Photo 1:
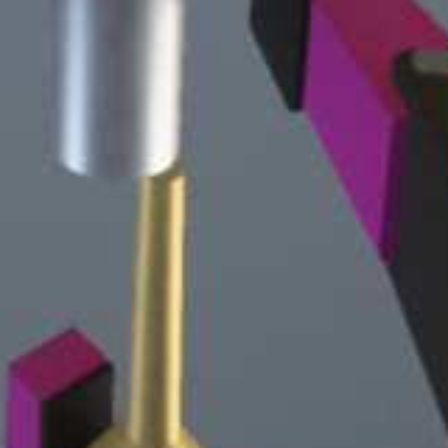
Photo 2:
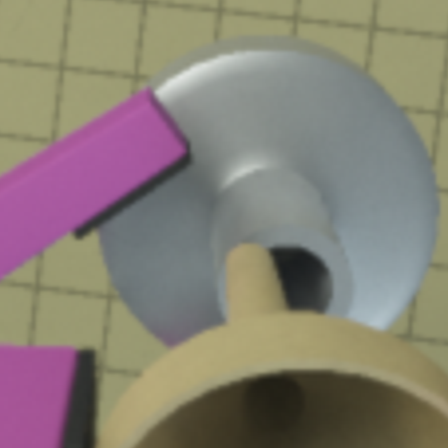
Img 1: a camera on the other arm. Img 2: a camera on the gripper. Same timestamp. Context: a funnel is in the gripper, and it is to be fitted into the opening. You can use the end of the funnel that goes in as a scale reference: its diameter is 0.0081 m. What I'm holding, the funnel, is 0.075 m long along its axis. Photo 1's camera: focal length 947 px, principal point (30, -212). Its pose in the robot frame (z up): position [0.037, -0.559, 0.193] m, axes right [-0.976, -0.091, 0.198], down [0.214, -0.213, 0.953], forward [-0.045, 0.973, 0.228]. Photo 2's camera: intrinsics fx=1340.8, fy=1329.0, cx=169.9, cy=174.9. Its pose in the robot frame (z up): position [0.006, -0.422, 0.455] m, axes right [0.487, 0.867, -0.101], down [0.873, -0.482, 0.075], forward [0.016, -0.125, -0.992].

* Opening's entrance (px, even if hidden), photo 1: (113, 140)
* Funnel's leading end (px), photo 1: (160, 168)
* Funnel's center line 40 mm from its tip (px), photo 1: (152, 403)
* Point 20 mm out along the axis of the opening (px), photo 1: (111, 261)
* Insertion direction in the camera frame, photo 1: [0.00, -0.98, -0.21]
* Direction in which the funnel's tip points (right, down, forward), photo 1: [0.00, -0.98, -0.21]
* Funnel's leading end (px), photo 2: (249, 266)
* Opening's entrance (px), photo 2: (285, 289)
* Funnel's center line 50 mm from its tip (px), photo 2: (278, 427)
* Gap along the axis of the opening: 3 mm
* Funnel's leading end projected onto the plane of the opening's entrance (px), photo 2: (248, 258)
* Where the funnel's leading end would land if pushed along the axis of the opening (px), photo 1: (161, 147)
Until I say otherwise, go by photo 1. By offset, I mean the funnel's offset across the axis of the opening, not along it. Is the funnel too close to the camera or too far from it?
Too close
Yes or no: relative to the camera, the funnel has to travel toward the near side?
No
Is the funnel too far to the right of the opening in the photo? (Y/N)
Y
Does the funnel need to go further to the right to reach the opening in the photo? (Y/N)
N
